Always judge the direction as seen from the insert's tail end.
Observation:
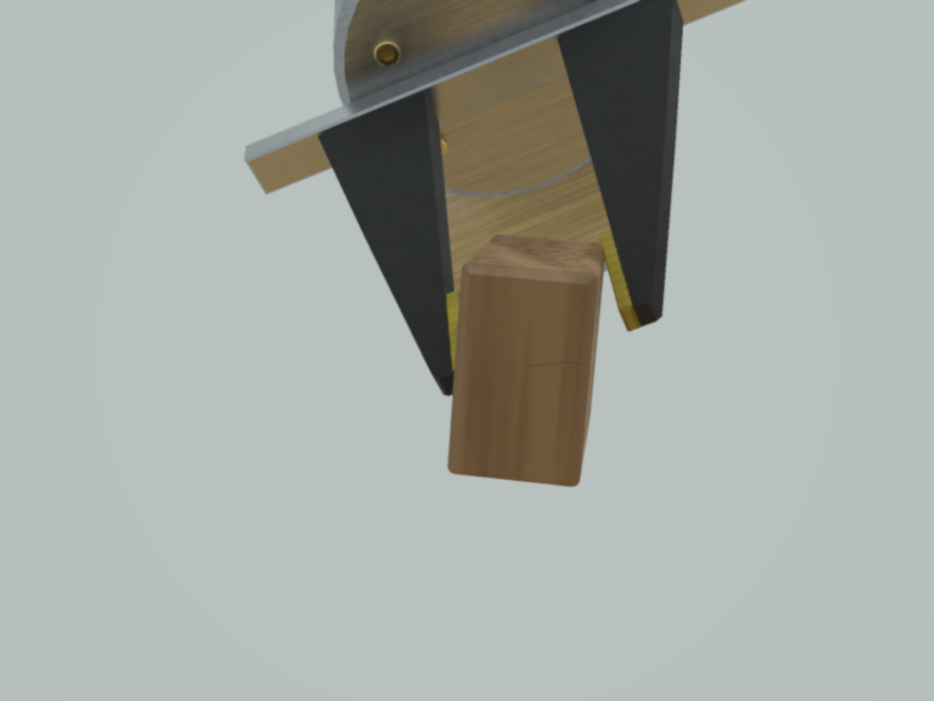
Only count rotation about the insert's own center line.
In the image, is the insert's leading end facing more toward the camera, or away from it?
Toward

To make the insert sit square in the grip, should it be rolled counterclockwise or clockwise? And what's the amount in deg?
26 degrees clockwise
